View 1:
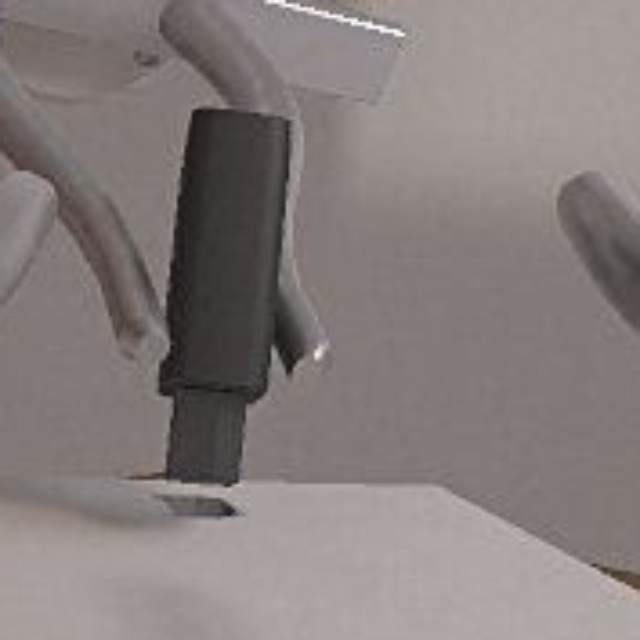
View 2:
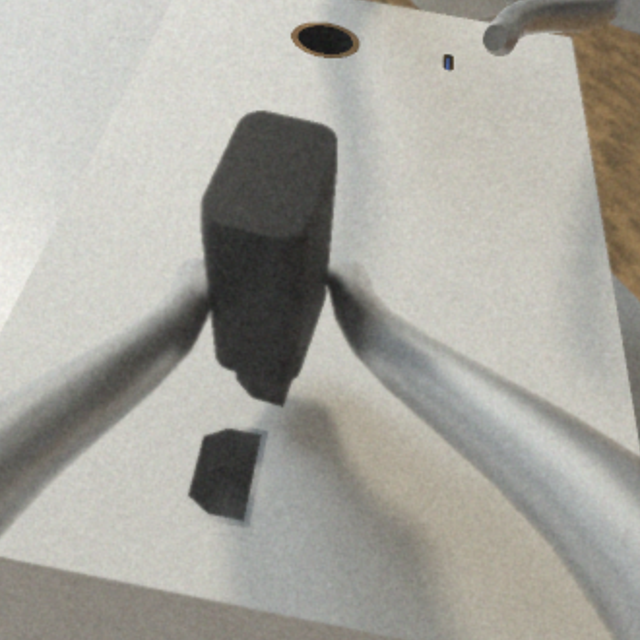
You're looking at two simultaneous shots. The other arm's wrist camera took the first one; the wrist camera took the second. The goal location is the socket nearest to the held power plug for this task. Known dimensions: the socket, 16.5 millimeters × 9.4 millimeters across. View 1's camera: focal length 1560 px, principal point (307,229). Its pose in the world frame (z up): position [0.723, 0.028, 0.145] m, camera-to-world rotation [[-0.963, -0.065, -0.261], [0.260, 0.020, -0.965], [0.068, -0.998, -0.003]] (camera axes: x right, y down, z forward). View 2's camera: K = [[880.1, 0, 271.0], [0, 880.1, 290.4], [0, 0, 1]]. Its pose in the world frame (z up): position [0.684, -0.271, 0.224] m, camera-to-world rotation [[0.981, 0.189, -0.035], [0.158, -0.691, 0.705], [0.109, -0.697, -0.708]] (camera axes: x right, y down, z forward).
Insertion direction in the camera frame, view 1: [-0.07, 1.00, 0.00]
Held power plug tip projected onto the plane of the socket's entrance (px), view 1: (197,533)
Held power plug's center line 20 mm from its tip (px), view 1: (216,331)

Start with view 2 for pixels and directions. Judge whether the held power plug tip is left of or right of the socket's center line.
Right

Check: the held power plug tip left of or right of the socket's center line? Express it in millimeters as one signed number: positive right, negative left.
5.1
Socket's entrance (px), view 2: (224,470)
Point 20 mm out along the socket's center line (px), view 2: (234,394)
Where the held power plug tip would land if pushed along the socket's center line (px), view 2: (267,384)
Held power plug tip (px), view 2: (272,359)
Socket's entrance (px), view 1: (199,506)

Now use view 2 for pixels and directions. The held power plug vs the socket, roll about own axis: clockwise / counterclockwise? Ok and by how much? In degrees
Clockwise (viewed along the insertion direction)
8° clockwise

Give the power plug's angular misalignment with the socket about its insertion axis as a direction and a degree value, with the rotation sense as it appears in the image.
clockwise 8 deg

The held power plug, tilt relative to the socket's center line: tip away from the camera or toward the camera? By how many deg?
11° away

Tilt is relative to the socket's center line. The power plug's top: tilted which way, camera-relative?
Toward the camera.

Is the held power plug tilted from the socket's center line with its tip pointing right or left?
Right

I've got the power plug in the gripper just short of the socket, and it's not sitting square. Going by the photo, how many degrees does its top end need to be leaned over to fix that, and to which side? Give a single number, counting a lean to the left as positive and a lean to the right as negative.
-5°
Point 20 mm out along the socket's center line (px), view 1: (208,367)
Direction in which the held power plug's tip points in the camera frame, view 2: [0.00, 0.56, 0.83]
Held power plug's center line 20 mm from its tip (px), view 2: (271,294)

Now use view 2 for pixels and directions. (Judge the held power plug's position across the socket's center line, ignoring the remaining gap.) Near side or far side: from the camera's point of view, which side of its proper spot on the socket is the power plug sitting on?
Far side

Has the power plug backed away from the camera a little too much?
Yes
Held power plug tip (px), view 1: (201,482)

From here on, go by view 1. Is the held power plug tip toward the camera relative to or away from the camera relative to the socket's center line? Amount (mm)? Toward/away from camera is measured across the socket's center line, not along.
19.4 mm toward
